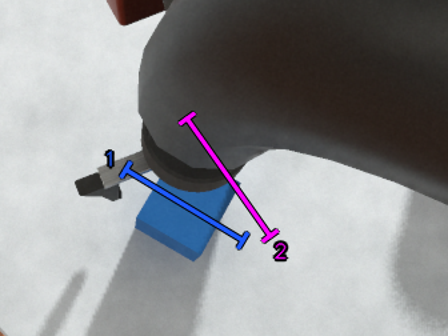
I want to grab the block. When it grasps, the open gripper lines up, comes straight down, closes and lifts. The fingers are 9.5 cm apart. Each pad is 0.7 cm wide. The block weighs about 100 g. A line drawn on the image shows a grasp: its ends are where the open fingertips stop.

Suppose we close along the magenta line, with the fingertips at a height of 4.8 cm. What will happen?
The fingers miss it, and close on air.
